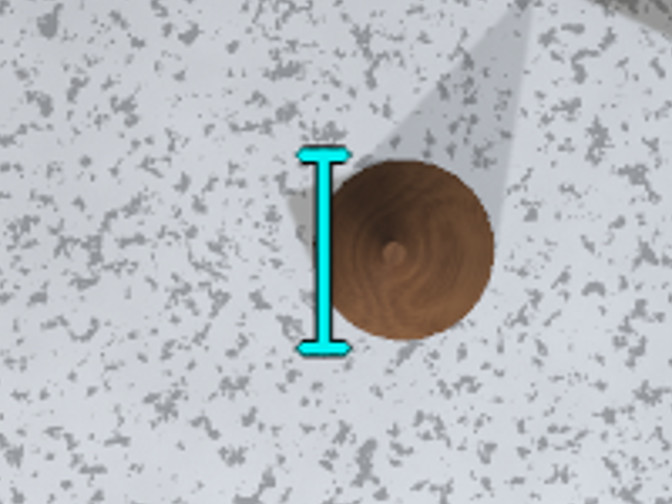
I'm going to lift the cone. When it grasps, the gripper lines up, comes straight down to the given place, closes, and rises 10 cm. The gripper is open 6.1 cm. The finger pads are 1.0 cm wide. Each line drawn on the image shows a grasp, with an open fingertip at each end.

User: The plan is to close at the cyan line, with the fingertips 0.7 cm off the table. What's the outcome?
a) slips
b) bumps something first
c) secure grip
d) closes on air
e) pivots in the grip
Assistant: a
